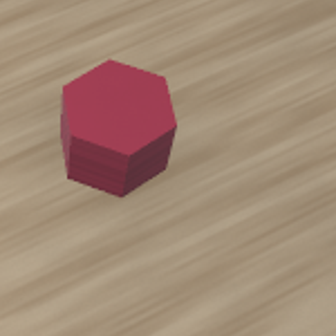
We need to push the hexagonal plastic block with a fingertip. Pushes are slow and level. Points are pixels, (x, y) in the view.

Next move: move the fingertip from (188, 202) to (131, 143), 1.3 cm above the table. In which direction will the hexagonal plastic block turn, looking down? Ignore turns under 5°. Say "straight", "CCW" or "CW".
straight
